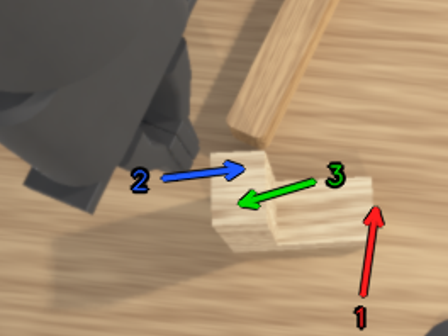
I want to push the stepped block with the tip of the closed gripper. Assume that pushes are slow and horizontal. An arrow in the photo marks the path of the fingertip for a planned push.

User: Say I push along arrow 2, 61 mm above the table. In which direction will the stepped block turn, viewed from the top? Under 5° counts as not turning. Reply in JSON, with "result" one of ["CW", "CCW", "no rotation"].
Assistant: {"result": "CW"}
